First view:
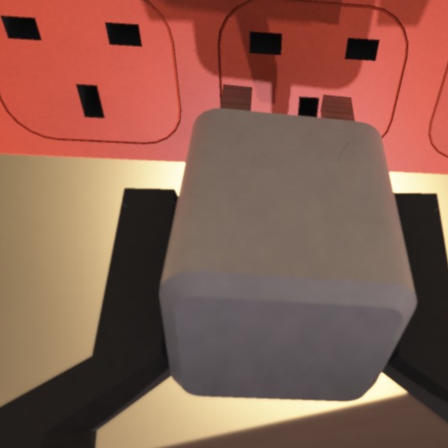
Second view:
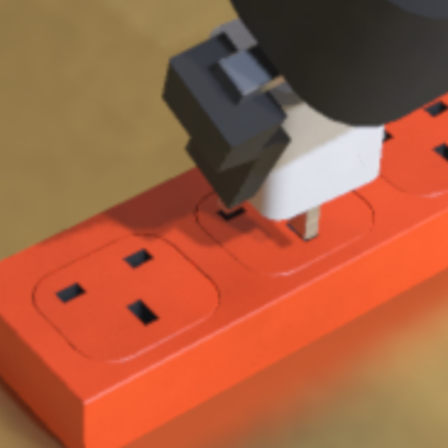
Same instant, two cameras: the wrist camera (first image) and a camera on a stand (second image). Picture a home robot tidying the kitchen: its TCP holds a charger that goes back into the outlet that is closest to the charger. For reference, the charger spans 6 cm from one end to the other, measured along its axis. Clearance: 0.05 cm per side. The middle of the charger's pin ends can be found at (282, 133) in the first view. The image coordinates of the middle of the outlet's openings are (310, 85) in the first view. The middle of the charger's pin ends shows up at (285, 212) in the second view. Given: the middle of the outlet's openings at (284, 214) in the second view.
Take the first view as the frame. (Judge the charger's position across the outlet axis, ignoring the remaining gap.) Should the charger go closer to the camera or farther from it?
Closer
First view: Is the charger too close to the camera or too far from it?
Too far
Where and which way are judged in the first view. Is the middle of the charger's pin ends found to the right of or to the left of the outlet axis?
left
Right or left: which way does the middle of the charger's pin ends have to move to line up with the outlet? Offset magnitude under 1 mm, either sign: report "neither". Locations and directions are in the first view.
right
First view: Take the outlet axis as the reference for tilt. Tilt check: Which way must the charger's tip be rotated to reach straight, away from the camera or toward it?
The tip must be rotated 3° away from the camera.
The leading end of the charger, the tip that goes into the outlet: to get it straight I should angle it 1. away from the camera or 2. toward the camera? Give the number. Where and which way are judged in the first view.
1
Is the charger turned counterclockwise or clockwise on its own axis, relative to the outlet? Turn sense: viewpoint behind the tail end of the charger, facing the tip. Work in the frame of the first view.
clockwise
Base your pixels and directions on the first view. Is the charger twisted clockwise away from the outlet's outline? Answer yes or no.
Yes
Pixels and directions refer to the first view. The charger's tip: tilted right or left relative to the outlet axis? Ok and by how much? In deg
0°
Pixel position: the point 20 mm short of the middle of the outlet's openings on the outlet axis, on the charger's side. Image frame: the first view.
(313, 131)
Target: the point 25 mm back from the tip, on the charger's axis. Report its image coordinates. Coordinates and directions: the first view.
(282, 205)
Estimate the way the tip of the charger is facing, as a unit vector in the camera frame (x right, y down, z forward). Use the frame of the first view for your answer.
[-0.02, -0.76, 0.65]
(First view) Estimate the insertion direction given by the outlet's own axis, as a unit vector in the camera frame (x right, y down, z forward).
[-0.02, -0.73, 0.68]
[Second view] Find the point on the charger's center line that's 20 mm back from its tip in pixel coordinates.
(290, 157)
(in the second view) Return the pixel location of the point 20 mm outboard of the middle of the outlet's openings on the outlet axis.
(287, 159)
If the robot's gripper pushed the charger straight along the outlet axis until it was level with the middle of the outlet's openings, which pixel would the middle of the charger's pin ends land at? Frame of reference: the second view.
(284, 239)
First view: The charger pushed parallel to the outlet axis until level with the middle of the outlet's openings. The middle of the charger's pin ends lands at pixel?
(282, 111)
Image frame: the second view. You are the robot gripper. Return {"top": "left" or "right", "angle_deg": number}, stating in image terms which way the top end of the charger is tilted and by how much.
{"top": "right", "angle_deg": 2}
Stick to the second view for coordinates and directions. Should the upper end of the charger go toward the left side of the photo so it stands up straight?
Yes
